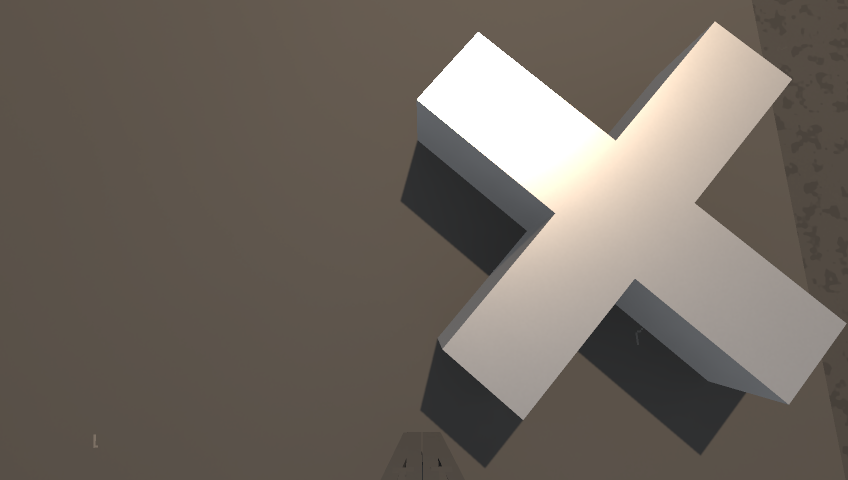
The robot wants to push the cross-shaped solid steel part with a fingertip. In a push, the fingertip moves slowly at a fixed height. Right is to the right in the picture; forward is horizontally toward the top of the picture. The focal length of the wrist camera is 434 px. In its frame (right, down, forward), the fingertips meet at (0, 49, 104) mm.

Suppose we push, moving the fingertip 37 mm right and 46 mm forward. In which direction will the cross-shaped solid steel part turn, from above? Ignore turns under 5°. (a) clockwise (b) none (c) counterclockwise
b
